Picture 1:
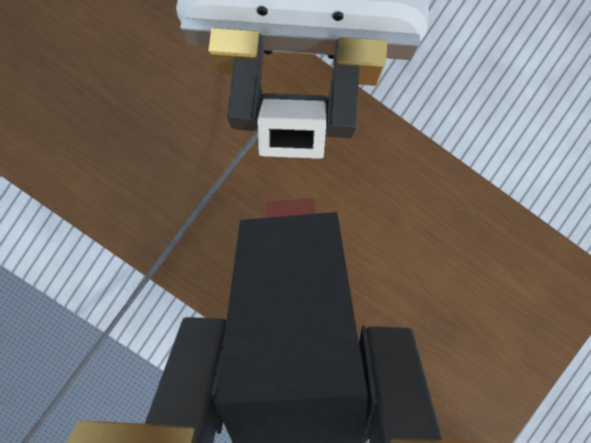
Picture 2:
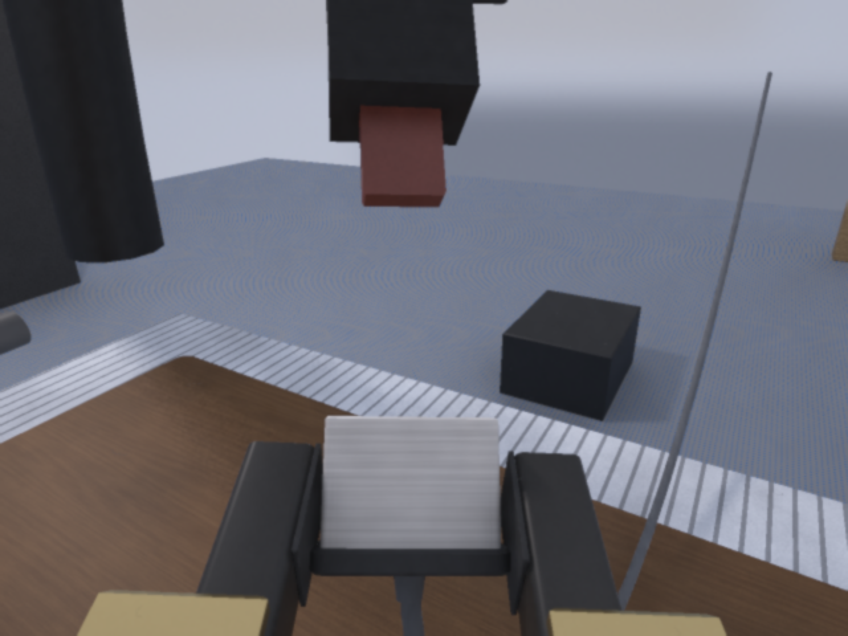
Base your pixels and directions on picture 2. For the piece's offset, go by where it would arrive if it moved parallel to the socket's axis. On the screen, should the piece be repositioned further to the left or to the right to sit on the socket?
It should be repositioned further to the right.

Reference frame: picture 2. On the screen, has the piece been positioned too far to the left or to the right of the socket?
It has been positioned too far to the left.

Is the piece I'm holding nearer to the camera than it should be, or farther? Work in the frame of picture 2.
It's farther than it should be.

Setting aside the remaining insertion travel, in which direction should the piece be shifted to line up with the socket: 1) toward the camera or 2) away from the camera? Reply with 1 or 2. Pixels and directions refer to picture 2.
1

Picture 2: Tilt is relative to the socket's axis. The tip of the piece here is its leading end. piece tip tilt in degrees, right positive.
3

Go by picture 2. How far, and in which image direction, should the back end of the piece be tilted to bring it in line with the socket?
3° to the right
